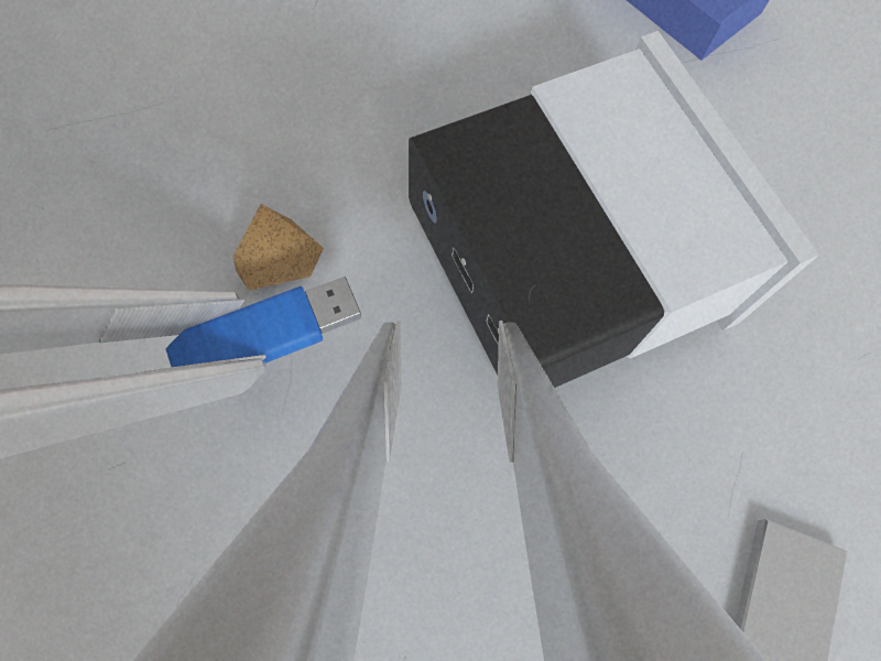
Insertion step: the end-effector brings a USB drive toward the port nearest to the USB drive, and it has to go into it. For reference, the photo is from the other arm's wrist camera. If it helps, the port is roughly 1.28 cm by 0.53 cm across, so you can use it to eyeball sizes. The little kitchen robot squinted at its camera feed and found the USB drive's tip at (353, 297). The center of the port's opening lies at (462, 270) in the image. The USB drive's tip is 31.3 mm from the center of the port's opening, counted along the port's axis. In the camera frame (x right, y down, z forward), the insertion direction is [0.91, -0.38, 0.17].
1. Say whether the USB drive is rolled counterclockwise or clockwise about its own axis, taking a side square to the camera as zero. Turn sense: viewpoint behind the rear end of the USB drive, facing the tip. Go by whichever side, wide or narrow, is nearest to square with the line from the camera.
Counterclockwise
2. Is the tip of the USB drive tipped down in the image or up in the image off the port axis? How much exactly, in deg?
Down, 1 degree
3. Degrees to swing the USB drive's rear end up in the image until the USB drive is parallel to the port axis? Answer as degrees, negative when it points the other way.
-1
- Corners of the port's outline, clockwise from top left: (453, 247), (473, 285), (471, 293), (452, 256)
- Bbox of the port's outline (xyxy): [452, 247, 473, 293]
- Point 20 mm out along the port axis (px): (398, 296)
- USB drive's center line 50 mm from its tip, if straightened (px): (178, 366)
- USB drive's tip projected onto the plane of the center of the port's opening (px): (455, 256)
